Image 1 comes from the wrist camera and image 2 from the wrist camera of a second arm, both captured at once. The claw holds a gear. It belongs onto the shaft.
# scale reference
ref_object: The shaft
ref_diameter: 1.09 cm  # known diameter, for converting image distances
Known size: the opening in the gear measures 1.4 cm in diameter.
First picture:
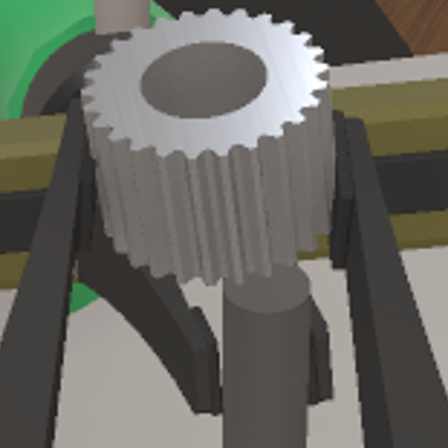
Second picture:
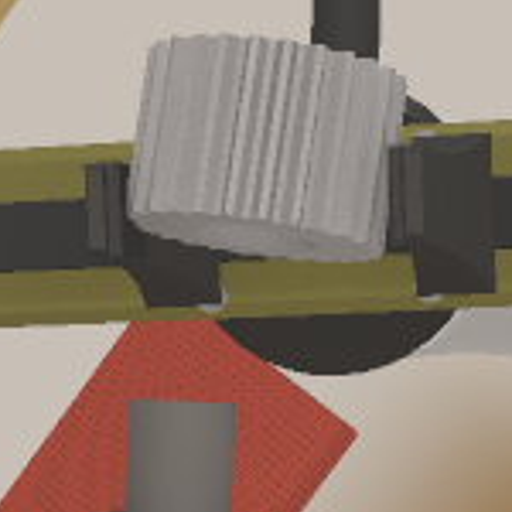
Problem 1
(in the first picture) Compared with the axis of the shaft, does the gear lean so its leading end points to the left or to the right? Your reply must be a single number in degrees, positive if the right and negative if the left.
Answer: 6

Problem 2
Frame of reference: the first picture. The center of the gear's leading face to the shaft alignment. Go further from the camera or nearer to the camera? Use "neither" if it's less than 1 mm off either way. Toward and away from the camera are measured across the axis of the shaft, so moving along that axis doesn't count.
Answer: further

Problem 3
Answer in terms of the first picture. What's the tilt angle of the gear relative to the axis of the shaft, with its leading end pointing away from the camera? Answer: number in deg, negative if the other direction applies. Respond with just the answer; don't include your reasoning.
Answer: 5

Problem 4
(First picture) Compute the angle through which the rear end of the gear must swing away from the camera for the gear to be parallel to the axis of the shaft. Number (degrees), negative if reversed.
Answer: 5
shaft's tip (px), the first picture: (266, 284)
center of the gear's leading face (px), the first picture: (220, 204)
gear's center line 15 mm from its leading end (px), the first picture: (206, 101)
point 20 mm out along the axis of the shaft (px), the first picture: (268, 149)
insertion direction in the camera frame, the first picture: [0.04, 0.87, 0.49]
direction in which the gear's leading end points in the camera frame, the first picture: [0.14, 0.82, 0.55]
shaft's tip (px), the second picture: (182, 401)
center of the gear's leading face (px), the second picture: (251, 237)
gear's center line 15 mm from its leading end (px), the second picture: (272, 96)
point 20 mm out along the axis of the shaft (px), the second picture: (191, 203)
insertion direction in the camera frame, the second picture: [-0.04, 1.00, 0.00]
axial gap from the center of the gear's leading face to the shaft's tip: 17.3 mm
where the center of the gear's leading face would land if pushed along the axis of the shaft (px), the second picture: (244, 403)
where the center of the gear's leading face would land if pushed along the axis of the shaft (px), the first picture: (221, 322)
